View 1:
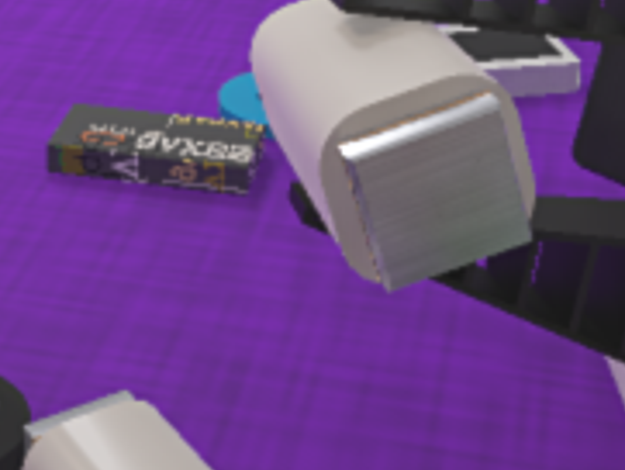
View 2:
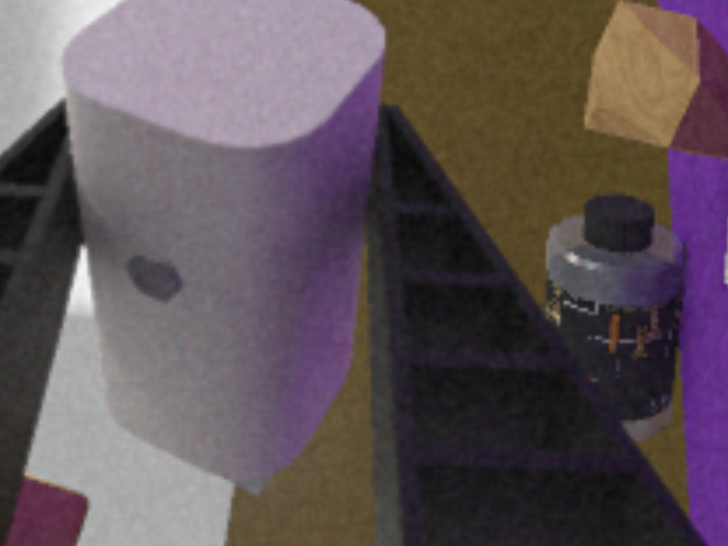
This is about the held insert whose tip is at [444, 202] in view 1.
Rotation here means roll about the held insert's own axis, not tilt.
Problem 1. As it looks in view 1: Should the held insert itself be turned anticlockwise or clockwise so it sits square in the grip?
clockwise

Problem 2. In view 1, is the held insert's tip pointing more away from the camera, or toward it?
toward

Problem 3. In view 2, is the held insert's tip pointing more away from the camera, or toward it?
away
